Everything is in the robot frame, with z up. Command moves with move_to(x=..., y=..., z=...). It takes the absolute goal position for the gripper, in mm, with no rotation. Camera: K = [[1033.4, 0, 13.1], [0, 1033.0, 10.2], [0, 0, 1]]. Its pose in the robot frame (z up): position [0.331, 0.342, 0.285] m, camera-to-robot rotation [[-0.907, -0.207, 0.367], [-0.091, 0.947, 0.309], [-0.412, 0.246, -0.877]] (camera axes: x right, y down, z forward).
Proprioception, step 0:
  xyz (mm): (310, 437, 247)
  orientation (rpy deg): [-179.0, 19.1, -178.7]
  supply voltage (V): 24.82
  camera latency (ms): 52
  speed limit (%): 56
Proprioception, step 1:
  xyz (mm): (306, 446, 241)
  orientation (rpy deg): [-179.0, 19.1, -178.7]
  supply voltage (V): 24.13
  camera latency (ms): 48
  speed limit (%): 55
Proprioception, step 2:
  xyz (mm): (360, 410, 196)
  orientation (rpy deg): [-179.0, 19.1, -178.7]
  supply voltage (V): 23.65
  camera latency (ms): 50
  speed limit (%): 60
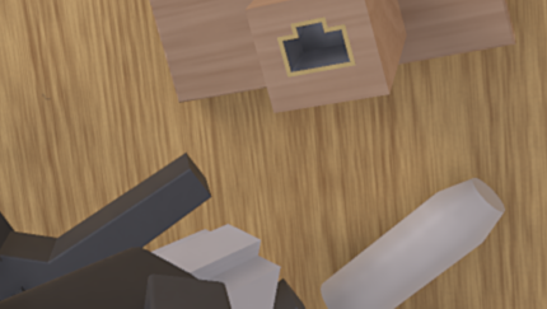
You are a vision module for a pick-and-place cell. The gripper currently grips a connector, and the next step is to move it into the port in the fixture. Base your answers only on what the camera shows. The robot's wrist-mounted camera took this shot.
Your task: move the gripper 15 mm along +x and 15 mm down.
move_to(x=375, y=410, z=181)
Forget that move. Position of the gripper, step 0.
(310, 437, 247)
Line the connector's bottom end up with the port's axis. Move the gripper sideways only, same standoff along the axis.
move_to(x=364, y=405, z=196)
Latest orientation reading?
[-179.0, 19.1, -178.7]
